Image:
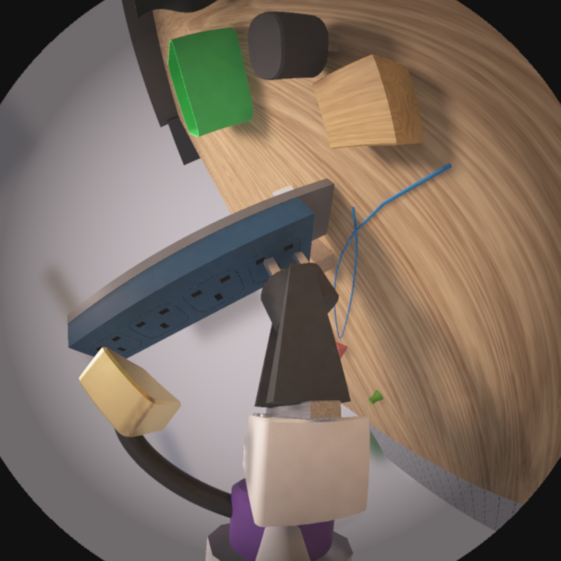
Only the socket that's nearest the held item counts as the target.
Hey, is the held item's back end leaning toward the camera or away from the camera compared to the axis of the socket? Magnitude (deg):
Toward, 2°
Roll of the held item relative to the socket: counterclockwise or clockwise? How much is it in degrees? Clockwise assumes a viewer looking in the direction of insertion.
Clockwise, 17°
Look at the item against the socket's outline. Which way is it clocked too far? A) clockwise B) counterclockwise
A
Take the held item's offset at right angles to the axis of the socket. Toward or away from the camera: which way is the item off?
Toward the camera
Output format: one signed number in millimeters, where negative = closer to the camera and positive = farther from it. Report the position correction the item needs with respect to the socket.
3
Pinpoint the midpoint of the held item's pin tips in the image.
[280, 265]
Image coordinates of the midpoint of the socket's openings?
[276, 261]
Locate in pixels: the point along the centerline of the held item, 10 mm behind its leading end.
[286, 276]
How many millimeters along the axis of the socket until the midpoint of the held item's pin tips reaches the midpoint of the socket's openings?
6 mm
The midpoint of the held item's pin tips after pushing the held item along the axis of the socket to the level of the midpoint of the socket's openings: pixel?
[275, 259]
